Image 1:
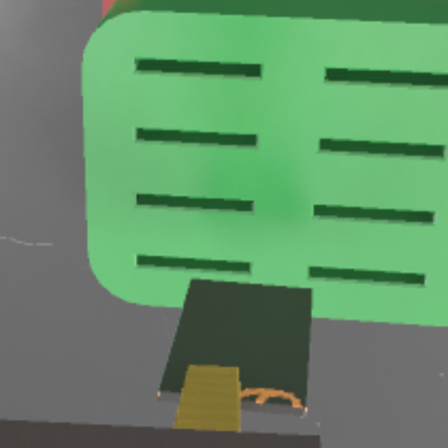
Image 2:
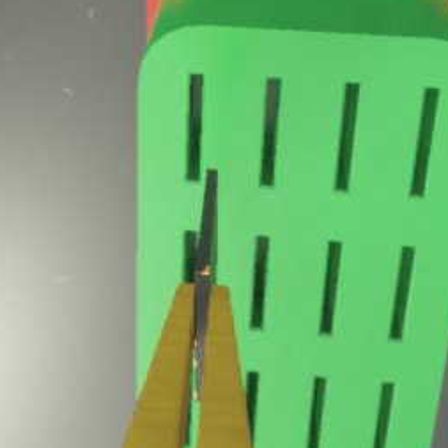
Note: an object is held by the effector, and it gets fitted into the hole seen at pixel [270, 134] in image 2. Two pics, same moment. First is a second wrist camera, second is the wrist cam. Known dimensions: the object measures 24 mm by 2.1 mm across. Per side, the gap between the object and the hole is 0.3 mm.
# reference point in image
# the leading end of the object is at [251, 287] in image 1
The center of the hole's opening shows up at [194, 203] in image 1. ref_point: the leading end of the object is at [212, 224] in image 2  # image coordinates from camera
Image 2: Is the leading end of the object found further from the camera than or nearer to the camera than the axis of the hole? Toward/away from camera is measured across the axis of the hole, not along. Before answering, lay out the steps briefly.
Image 2: leading end at [212, 224], hole at [270, 134]
Image 1: leading end at [251, 287], hole at [194, 203]
Let g be the gap along the axis, d the offset away from image 2's camera, and s the offset to the right in image 2
s ≈ -10.6 mm
In image 2 it looks 16.9 mm out along the axis: 0.52 g + 0.85 d + 0.05 s = 16.9
In image 1 it looks 14.0 mm across the axis (right is positive): 0.99 d - 0.15 s = 14.0
Solving: g = 13.0 mm, d = 12.5 mm
Answer: further

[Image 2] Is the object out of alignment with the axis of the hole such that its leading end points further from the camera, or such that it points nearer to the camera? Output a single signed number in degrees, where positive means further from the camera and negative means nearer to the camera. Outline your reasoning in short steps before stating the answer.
If it were straight, the object would be seen about 37° from end-on
It's seen about 33° from end-on
Its rear end leans 37 - 33 = 4° nearer to the camera, so its leading end points further from the camera
Answer: +4

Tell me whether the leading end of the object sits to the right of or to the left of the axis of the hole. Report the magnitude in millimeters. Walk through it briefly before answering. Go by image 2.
Leading end at [212, 224], hole at [270, 134]
Gap along the axis ≈ 12.9 mm
Pushed straight in, it lands at [215, 185]
Its miss has a component of 52.9 px to the left
Scale that way ≈ 5.0 px/mm
Offset = 52.9 / 5.0 = 10.6 mm
Answer: left, 10.6 mm

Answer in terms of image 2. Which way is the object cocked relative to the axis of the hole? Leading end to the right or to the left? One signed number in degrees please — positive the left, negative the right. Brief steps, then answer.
Leading end at [212, 224]
30 mm back along its center line: [202, 331]
If it were straight, that would be at [201, 343]
The difference has a component of 0.8 px to the right
At about 6.37 px/mm, that's 0.8 / 6.37 = 0.1 mm
Its rear end leans asin(0.1 / 30) = 0° that way
Answer: 0

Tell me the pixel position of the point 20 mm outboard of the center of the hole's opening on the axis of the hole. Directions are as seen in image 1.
[184, 258]

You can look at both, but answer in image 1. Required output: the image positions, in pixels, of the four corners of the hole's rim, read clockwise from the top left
[135, 194], [253, 202], [252, 212], [135, 205]

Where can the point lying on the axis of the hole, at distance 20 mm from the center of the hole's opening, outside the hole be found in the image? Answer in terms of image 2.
[271, 194]

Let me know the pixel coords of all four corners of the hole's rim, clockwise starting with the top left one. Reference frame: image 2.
[267, 78], [281, 79], [273, 187], [260, 186]

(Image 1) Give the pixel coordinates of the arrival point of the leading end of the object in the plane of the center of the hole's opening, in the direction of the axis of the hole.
[253, 250]

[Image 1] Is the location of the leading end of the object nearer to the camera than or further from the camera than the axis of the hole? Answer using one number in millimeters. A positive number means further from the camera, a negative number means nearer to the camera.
+9.6
